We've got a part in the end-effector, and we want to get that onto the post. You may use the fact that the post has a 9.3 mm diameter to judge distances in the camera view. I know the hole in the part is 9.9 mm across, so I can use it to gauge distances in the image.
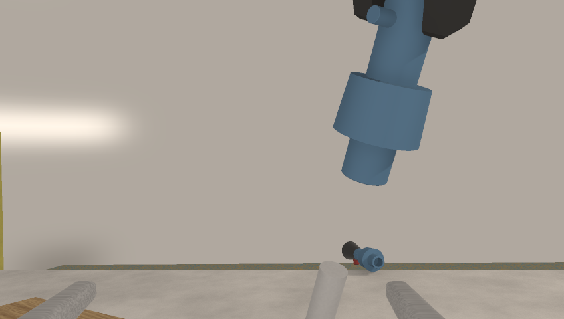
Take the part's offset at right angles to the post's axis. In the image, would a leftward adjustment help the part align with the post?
Yes
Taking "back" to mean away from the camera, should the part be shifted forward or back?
forward
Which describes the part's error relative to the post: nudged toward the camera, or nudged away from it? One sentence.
It's nudged away from the camera.
